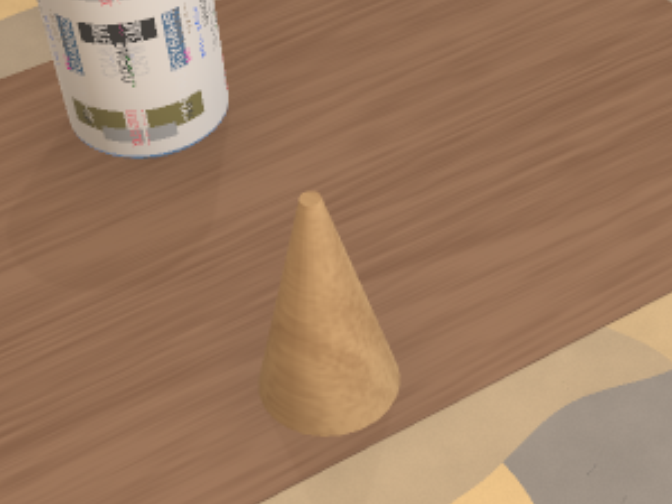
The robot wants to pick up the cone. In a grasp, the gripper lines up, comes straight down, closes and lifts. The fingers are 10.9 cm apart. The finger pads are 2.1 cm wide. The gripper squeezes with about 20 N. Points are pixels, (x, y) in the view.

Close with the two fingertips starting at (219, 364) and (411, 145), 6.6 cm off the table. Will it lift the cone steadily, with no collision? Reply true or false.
true
